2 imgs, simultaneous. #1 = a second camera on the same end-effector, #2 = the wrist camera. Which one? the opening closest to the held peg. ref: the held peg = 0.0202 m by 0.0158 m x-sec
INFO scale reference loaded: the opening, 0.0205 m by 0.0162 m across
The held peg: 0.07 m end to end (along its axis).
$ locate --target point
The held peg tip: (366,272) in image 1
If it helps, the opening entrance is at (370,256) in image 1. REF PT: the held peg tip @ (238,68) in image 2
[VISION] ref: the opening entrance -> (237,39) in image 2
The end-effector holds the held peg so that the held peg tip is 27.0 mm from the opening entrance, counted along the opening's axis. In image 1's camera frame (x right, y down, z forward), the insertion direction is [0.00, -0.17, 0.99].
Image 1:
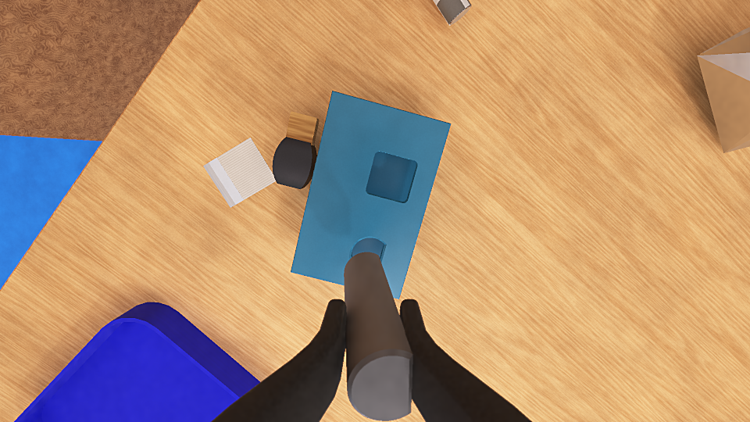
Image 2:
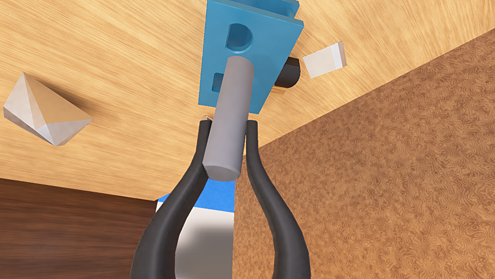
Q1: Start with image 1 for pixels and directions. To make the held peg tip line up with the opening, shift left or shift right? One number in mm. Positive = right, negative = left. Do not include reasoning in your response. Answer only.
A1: 1.5
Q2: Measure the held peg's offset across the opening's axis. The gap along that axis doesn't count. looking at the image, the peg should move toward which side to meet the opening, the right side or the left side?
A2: the right side
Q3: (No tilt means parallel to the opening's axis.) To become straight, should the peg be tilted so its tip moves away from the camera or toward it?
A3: It should be tilted so its tip moves away from the camera.
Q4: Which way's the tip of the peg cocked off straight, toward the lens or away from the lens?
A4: Toward
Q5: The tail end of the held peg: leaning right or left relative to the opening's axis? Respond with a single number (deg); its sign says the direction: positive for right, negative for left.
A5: 6
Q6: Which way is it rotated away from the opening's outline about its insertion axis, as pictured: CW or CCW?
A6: CCW
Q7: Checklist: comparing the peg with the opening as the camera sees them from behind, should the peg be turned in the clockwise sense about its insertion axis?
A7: Yes
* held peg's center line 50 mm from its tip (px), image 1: (379,338)
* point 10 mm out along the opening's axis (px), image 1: (369,262)
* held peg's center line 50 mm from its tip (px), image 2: (225,136)
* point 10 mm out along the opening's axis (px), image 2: (236,49)
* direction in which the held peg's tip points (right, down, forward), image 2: [0.11, -0.85, 0.52]
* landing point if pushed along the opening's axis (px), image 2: (239,41)
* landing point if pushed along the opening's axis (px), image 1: (367,254)
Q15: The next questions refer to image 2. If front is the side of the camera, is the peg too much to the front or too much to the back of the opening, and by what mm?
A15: Too much to the back, 1.2 mm.
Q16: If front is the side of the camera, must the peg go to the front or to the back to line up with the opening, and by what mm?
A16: To the front, 1.2 mm.
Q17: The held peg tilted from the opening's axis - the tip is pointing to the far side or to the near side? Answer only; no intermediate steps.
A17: far side
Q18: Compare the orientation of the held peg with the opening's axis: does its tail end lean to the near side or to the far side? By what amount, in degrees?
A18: near side, 2°
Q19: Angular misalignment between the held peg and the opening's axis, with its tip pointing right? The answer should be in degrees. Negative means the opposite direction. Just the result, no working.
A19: 6
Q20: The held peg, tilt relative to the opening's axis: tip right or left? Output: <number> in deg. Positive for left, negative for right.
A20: -6
